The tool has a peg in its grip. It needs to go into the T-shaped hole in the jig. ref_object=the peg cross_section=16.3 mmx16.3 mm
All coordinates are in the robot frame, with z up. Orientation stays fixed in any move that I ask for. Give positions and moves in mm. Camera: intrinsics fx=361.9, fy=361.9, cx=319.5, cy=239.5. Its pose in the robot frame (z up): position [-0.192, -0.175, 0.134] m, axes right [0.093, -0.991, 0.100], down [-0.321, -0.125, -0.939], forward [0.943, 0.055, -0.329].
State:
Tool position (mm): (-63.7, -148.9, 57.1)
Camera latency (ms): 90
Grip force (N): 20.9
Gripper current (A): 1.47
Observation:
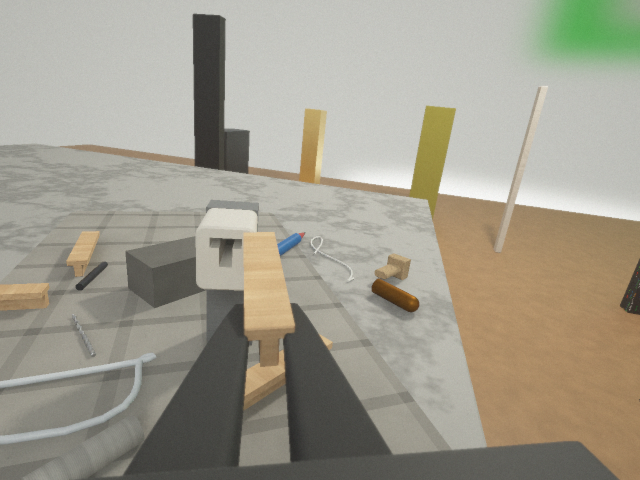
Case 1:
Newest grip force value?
20.9 N
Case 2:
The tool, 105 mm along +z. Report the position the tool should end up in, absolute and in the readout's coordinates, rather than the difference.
(-63.7, -148.9, 162.1)
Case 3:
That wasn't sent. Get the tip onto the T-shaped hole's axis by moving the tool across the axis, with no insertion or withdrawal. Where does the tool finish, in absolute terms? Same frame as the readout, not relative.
(-67.7, -131.3, 50.1)
